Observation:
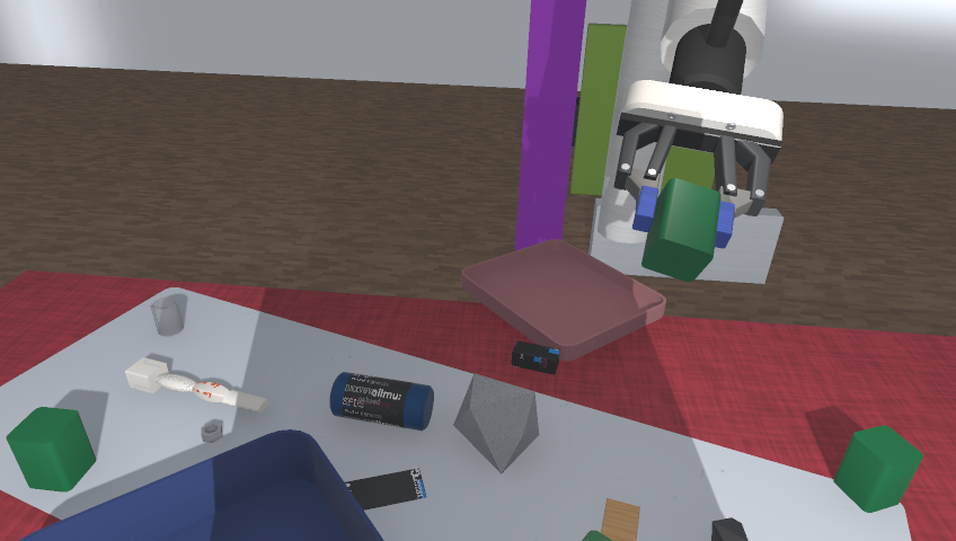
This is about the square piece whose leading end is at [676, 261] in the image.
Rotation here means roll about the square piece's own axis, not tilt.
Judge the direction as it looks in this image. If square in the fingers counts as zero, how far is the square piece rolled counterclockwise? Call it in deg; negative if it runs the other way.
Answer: -10
